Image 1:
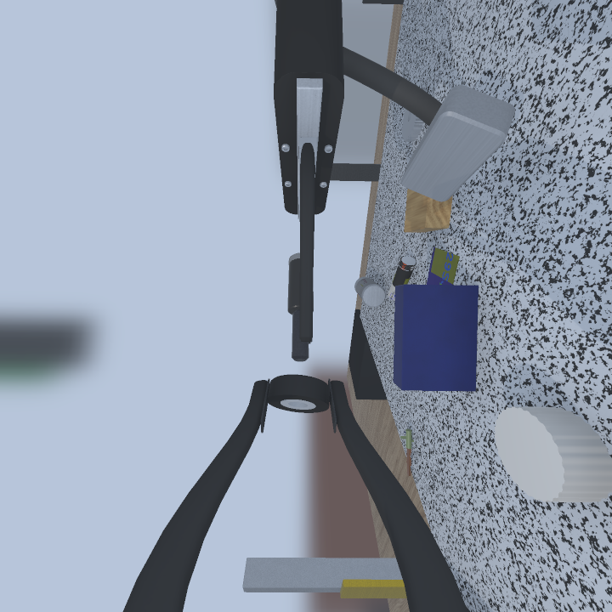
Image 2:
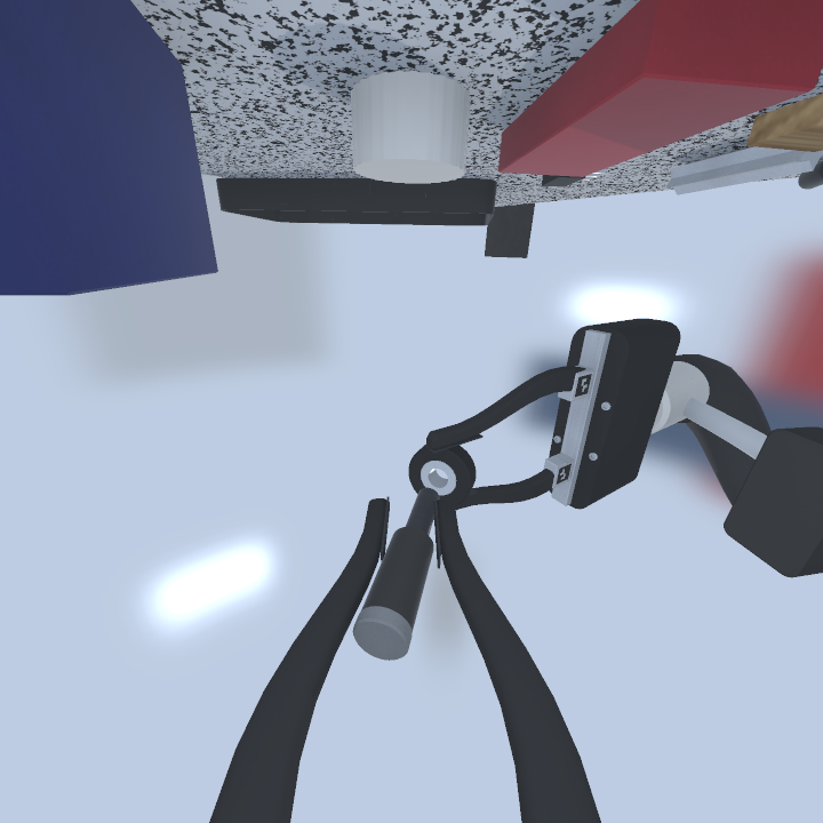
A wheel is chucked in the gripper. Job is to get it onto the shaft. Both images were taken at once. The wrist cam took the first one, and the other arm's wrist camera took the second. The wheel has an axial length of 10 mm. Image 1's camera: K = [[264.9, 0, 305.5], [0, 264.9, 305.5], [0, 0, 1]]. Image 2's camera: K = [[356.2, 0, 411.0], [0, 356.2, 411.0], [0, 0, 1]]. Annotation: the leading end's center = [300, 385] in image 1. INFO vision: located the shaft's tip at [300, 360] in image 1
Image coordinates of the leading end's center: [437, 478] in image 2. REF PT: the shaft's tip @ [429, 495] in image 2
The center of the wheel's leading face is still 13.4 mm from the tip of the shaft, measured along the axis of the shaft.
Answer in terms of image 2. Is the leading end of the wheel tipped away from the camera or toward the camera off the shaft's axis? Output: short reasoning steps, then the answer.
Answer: Leading end at [437, 478]
10 mm back along its center line: [445, 469]
If it were straight, that would be at [441, 467]
The difference has a component of 0.9 px away from the camera
At about 1.7 px/mm, that's 0.9 / 1.7 = 0.5 mm
Its rear end leans asin(0.5 / 10) = 3° that way, so its leading end points toward the camera
Answer: toward
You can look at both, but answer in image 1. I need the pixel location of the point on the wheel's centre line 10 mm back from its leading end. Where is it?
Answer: [298, 404]
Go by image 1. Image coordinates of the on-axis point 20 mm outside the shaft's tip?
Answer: [299, 398]
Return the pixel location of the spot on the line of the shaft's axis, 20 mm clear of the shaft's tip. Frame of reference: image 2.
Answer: [437, 470]
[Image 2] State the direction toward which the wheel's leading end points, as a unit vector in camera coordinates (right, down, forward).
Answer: [-0.41, 0.27, -0.87]
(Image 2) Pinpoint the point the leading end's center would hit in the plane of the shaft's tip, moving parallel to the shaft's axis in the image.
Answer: [432, 495]
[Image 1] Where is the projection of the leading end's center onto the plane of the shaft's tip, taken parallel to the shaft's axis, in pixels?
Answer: [300, 359]
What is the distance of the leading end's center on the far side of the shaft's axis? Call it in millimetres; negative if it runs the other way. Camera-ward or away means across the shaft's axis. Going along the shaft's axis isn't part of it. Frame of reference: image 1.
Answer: -1.4
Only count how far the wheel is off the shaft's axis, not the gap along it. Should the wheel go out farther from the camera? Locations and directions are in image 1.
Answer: Yes
